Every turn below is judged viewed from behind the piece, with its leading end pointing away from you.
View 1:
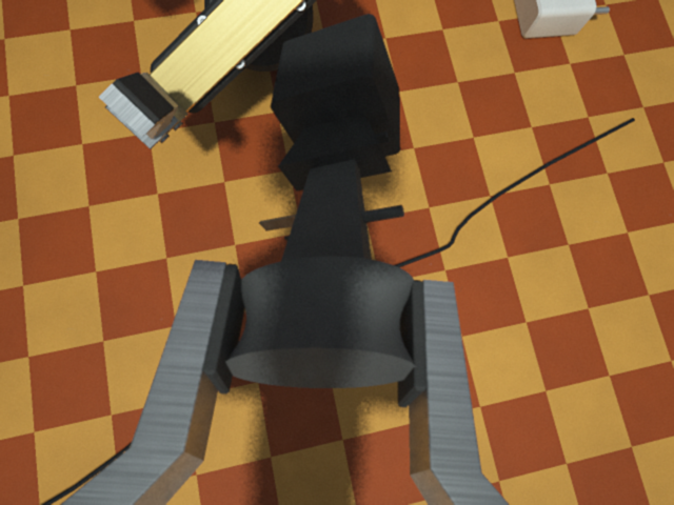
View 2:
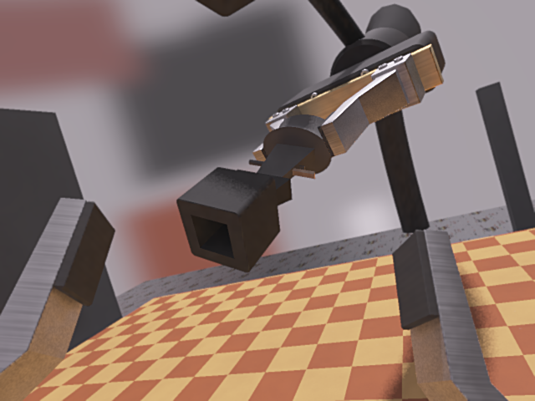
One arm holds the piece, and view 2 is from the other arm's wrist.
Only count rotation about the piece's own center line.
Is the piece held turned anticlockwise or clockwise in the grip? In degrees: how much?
26 deg anticlockwise
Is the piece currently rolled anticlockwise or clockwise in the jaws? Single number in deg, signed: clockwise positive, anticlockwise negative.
-26
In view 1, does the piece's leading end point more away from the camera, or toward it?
away
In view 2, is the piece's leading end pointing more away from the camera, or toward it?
toward
